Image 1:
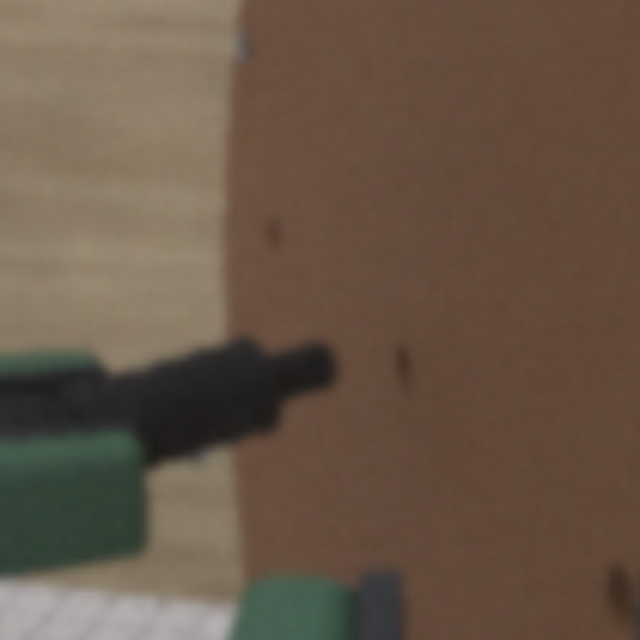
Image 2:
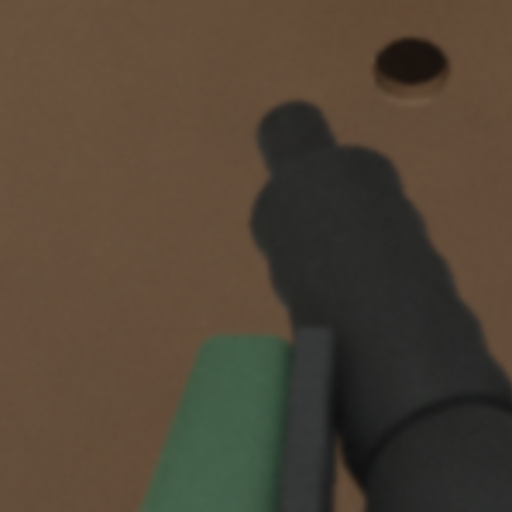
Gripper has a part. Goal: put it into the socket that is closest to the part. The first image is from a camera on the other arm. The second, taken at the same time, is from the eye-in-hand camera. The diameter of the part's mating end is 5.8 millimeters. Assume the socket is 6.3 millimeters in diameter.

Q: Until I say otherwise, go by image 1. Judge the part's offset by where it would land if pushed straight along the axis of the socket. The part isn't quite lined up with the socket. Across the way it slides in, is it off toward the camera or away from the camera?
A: away

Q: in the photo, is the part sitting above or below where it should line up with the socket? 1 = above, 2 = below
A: 1

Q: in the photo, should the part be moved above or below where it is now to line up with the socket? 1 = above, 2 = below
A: 2

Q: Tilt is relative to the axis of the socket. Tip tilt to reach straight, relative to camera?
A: 18° toward the camera.

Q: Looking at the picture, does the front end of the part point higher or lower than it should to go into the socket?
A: higher

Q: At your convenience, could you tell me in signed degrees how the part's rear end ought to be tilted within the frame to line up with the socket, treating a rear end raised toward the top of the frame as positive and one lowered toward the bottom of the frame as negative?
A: +10°
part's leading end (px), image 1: x=325, y=363
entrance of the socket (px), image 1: x=403, y=374
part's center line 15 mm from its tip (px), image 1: x=216, y=396
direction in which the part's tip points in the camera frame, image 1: [0.78, -0.18, 0.60]
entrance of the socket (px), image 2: x=411, y=71
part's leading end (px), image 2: x=289, y=129
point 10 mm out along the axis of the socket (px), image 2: x=410, y=143
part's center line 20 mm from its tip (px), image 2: x=370, y=300
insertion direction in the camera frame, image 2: [0.00, -0.49, 0.87]
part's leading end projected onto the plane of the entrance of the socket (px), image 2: x=295, y=82
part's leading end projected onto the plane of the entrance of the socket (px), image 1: x=379, y=357

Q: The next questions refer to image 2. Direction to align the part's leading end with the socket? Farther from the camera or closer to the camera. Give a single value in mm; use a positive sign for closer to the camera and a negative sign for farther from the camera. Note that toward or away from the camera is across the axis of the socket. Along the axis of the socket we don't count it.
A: +1.7

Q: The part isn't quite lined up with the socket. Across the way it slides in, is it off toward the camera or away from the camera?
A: away

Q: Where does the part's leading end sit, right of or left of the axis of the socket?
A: left

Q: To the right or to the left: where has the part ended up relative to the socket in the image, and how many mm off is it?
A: To the left, 9.5 mm
